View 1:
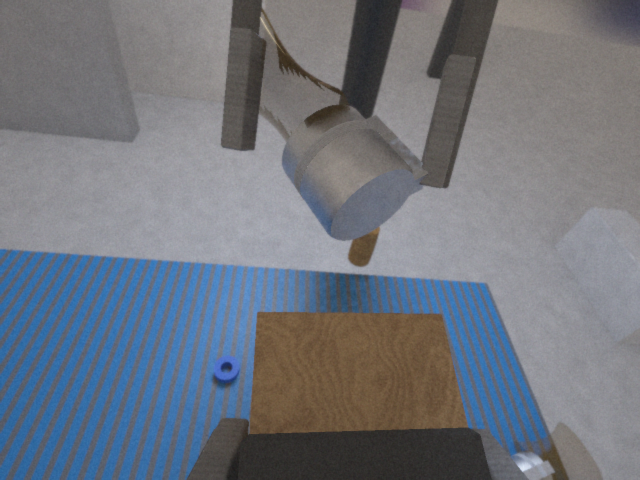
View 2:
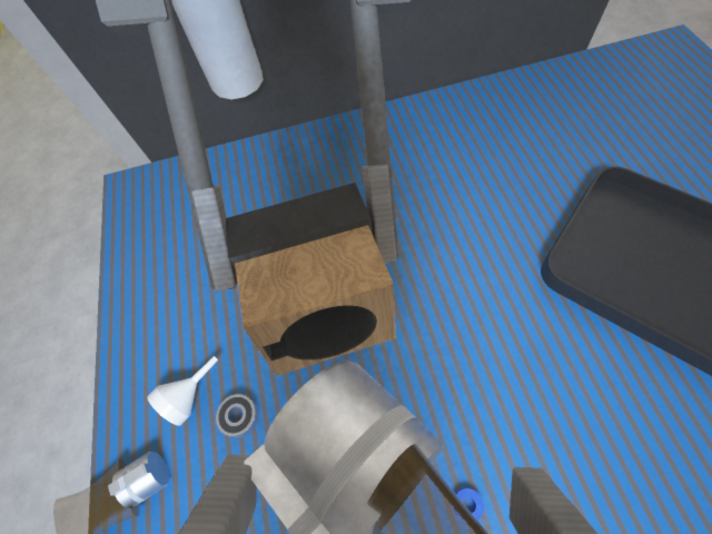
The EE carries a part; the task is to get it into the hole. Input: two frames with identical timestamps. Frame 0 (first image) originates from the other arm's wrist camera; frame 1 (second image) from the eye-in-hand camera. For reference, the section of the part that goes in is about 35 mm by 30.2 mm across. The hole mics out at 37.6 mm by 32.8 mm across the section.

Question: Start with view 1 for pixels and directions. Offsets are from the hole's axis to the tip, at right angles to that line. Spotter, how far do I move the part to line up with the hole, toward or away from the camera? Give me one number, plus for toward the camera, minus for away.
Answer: -20 mm

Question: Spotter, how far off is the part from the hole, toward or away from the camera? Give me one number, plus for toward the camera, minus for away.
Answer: +20 mm

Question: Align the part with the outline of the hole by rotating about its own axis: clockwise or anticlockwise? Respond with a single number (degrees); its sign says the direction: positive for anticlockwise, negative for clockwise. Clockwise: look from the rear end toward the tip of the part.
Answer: 8

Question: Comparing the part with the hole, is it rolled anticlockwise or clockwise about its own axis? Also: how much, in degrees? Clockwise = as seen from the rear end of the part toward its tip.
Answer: 8° clockwise

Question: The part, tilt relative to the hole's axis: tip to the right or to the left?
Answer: Right

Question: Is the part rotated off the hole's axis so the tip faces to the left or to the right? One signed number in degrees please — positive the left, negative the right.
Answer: -28

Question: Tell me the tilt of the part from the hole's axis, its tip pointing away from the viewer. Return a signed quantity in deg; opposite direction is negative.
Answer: 7
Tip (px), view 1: (373, 207)
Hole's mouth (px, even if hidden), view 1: (339, 336)
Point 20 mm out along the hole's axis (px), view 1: (335, 275)
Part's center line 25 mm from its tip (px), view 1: (328, 152)
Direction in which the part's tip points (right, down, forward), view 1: [0.50, 0.75, -0.44]
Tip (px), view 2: (313, 407)
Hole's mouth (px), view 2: (329, 334)
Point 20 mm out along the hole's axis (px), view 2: (344, 390)
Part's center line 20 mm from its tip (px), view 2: (371, 471)
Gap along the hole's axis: 3.0 cm
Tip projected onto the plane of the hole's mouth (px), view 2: (290, 307)
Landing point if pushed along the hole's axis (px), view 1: (387, 305)

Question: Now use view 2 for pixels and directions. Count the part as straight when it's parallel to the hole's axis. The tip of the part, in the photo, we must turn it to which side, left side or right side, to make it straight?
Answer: right

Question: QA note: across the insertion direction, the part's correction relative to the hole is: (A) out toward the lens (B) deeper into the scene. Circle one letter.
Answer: B

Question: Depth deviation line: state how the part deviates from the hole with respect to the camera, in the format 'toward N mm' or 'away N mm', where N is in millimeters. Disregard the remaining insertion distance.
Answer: toward 22 mm

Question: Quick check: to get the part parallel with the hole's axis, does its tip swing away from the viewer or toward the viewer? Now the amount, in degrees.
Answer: 1° toward
